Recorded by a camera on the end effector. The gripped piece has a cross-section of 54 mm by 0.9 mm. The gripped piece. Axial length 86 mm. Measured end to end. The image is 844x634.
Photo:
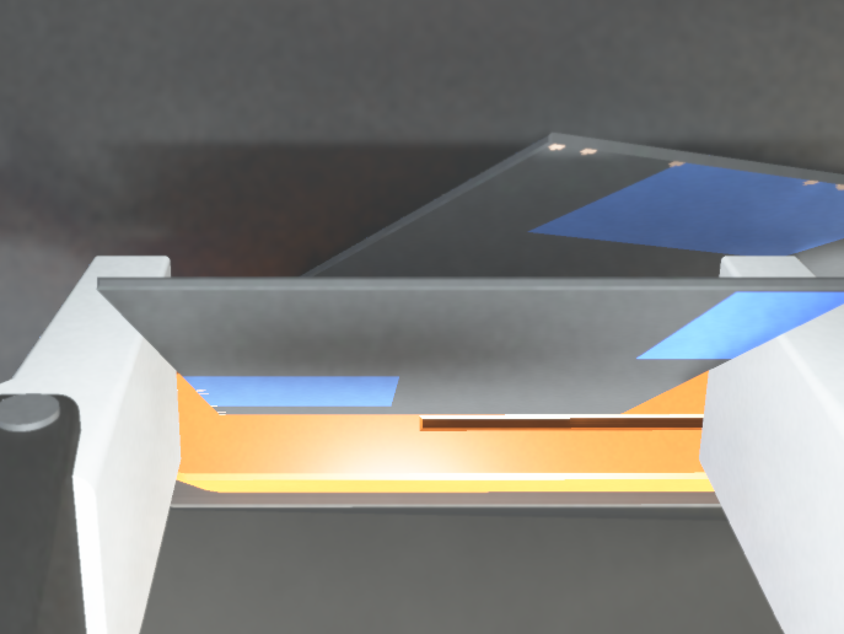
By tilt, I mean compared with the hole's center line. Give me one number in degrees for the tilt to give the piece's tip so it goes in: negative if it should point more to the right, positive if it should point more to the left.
-2°
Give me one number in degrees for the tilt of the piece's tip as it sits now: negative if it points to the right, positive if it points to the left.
+2°
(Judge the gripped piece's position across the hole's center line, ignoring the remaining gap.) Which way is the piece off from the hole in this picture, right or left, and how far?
Left, 28.0 mm
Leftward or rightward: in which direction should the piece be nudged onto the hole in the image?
Rightward
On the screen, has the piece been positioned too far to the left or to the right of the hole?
It has been positioned too far to the left.
